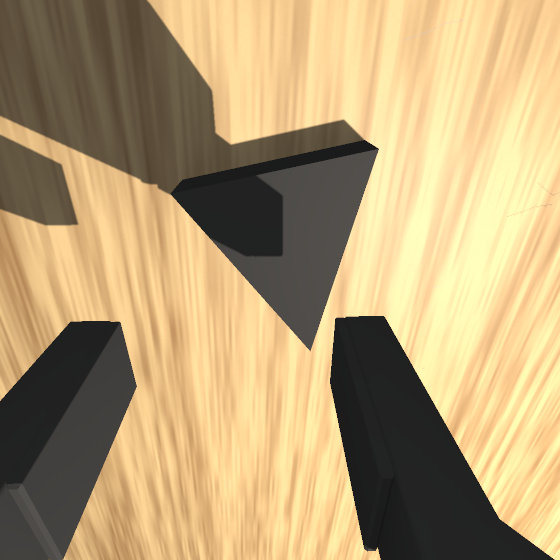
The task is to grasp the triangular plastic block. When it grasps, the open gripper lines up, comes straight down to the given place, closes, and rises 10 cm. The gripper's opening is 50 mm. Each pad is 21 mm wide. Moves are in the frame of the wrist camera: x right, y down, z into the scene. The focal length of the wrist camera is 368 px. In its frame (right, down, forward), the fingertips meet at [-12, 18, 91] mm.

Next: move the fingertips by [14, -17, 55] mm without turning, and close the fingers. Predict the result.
It's held firmly, and lifts cleanly.
